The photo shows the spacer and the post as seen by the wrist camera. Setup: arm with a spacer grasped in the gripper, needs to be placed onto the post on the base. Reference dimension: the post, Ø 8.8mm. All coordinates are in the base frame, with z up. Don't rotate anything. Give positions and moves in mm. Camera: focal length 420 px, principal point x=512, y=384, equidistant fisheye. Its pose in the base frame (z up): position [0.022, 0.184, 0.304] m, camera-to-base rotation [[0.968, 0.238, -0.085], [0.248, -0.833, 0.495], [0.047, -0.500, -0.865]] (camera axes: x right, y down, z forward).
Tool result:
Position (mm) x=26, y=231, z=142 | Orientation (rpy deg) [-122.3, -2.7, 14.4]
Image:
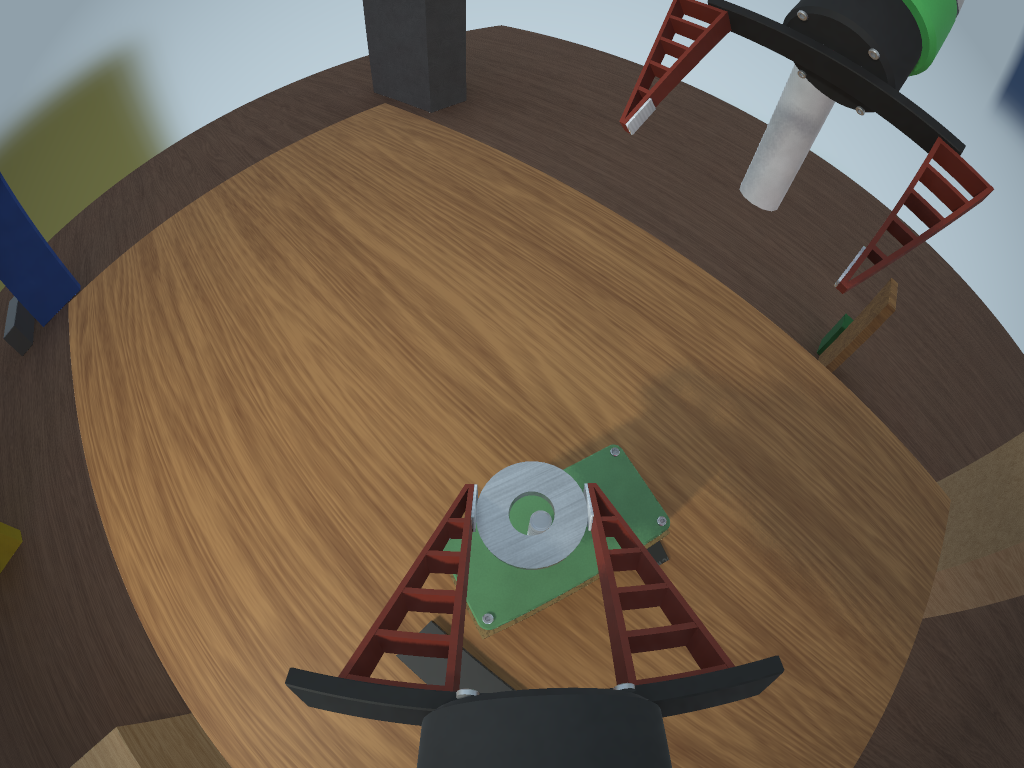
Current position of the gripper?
x=26, y=231, z=142
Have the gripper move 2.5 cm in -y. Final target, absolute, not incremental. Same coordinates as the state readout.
x=26, y=206, z=142
